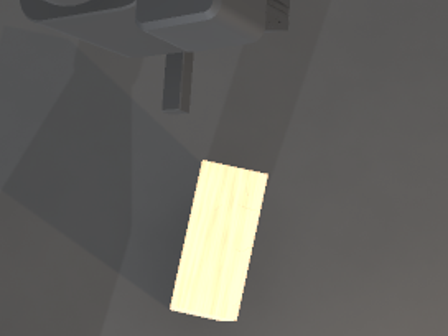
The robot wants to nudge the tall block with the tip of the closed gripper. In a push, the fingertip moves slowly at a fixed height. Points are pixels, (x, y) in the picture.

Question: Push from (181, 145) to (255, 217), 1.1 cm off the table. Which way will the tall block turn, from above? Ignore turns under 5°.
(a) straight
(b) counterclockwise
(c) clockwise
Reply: c
